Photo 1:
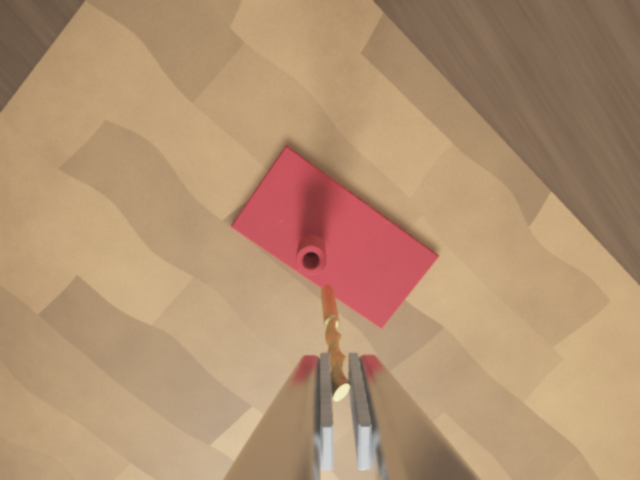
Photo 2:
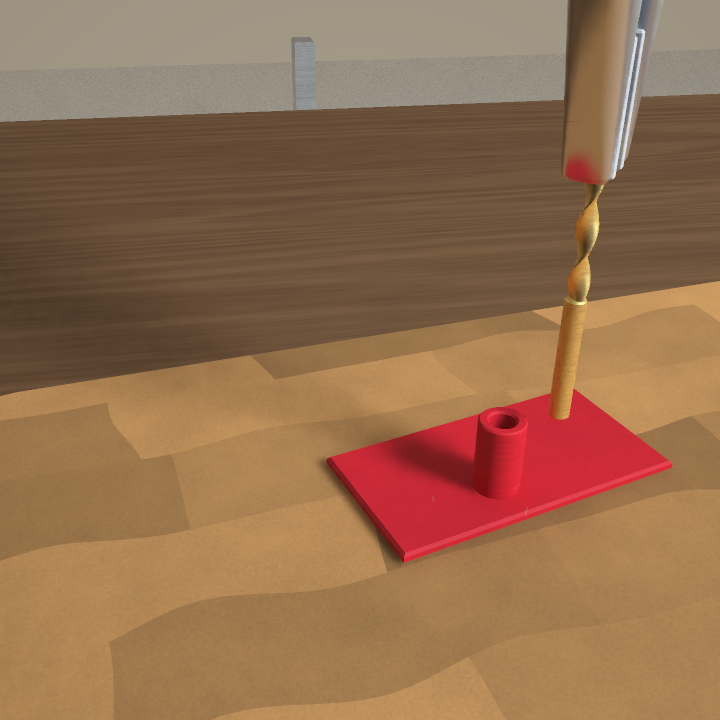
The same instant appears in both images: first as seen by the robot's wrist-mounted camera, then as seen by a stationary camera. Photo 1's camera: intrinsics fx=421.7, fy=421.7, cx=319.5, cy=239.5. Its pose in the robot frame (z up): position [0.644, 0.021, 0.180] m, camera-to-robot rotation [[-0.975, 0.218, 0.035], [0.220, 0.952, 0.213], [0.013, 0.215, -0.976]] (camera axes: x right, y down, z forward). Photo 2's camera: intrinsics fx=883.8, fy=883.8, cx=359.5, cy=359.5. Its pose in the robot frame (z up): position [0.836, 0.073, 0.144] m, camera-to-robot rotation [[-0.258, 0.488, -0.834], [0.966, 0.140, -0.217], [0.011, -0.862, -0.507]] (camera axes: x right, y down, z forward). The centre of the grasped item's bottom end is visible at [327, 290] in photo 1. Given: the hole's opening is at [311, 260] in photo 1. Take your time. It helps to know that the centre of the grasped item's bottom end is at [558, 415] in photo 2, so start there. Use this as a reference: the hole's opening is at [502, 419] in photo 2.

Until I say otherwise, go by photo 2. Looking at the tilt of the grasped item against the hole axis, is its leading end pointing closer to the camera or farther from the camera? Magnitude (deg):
1° closer
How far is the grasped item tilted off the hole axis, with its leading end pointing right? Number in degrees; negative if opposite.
0
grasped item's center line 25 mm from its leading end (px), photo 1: [330, 315]
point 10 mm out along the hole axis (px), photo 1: [310, 267]
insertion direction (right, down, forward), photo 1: [-0.01, -0.22, 0.98]
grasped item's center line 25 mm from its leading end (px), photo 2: [572, 323]
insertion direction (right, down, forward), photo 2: [-0.01, 0.86, 0.51]
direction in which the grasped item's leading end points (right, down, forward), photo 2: [-0.02, 0.87, 0.49]
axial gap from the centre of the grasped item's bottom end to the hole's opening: 1 mm
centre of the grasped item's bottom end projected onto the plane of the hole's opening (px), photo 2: [557, 420]
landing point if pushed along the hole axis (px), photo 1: [326, 289]
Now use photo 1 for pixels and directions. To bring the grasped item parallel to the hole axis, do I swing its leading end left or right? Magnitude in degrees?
1° right
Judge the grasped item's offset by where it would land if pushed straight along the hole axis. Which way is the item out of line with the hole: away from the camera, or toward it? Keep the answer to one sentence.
It is out of line away from the camera.
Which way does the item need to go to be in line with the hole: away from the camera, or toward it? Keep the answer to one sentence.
It needs to go toward the camera.
